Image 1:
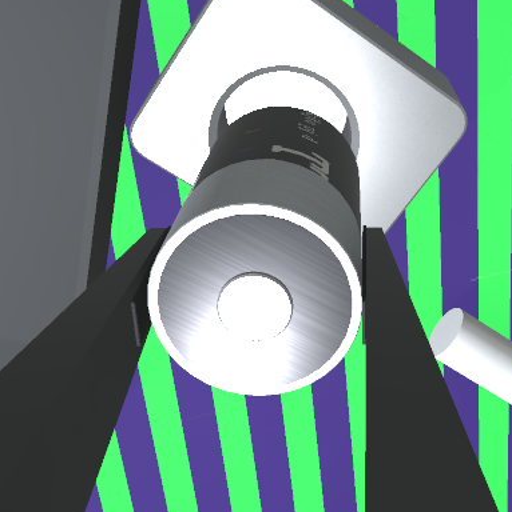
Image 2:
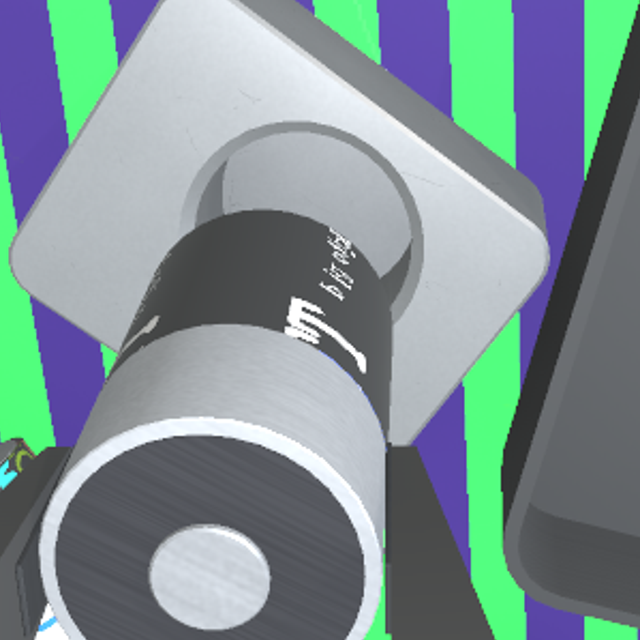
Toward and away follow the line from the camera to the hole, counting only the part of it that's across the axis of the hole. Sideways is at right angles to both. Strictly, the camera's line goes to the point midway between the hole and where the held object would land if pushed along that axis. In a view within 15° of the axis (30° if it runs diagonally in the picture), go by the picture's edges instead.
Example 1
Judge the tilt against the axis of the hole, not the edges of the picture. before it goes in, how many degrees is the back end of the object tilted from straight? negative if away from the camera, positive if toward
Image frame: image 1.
+3°

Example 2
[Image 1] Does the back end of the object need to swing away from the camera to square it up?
Yes

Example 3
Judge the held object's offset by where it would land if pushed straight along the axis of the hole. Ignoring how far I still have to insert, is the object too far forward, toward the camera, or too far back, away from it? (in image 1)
It's too far forward.

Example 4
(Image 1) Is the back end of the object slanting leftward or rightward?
It slants leftward.

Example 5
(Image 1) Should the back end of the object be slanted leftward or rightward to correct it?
It should be slanted rightward.
